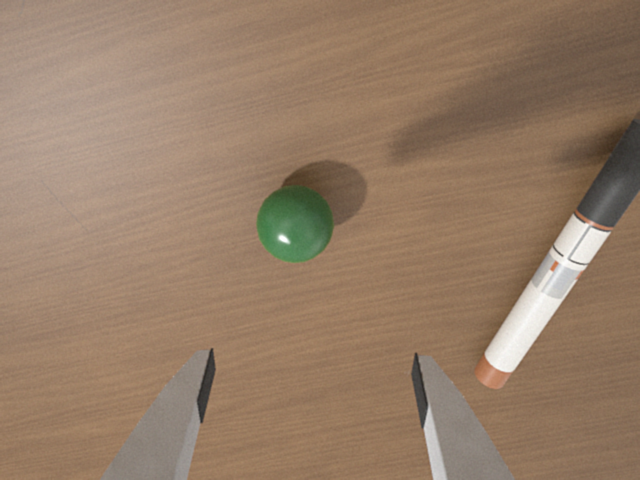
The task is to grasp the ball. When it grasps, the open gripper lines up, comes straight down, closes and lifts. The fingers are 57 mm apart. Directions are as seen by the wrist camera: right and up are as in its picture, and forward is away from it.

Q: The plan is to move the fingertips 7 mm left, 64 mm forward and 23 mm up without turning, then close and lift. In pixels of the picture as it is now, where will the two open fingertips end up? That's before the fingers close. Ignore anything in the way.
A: (231, 266) and (368, 270)

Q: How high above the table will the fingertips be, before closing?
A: 21 mm

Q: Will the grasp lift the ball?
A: No

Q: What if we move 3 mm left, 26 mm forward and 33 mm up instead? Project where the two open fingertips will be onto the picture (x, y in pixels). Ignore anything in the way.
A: (223, 242) and (390, 247)

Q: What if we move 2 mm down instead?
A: (214, 365) and (412, 370)
